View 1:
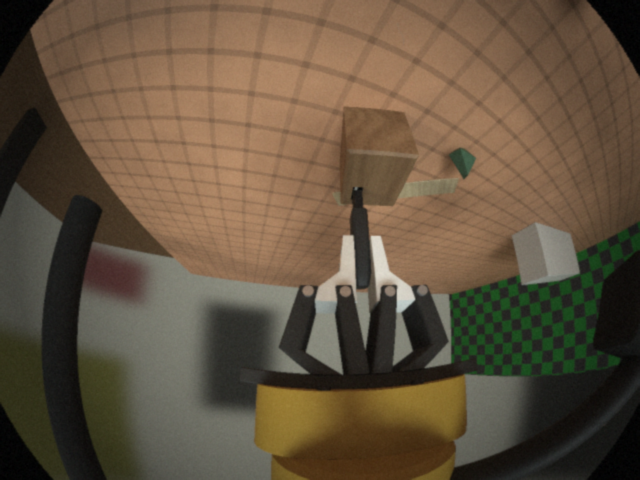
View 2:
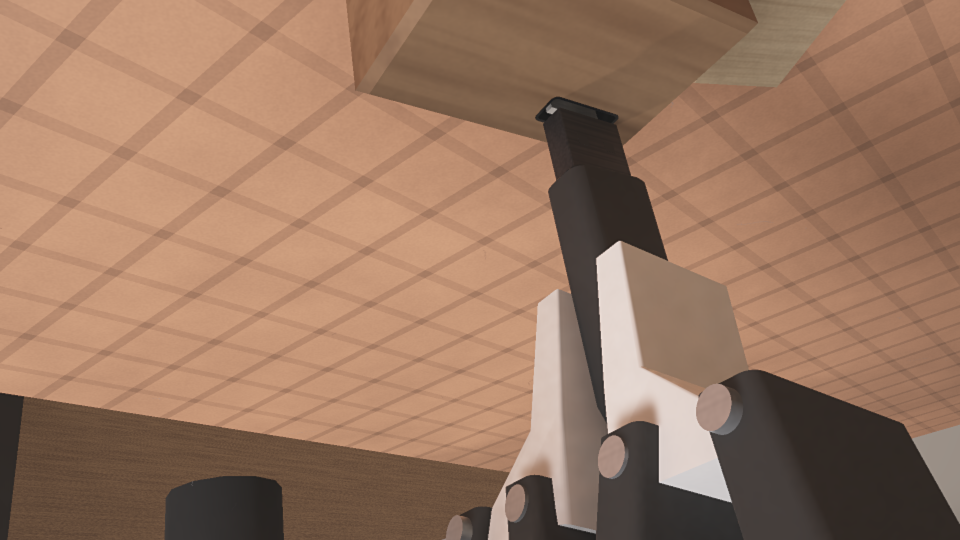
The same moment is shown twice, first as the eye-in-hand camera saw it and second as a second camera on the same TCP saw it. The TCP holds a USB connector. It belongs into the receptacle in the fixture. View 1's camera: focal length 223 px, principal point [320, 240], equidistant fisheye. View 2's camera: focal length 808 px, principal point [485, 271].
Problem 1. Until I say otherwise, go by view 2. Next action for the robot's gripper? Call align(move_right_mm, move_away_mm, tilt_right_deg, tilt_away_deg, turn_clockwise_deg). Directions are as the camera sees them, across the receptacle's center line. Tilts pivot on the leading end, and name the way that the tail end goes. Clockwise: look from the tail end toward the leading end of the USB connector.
align(-0.1, -0.1, 0, 0, 0)
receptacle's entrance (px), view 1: [356, 193]
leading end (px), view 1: [356, 195]
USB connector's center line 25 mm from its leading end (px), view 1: [359, 235]
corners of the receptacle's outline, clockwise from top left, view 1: [353, 187], [362, 187], [359, 199], [351, 199]
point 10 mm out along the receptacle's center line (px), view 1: [357, 208]
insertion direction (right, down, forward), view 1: [0.03, -0.93, 0.37]
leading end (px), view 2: [579, 123]
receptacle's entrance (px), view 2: [577, 117]
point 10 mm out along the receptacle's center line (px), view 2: [590, 168]
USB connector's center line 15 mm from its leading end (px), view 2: [600, 201]
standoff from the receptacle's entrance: 1 mm
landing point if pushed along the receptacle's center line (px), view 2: [578, 117]
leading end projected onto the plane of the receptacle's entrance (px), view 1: [356, 193]
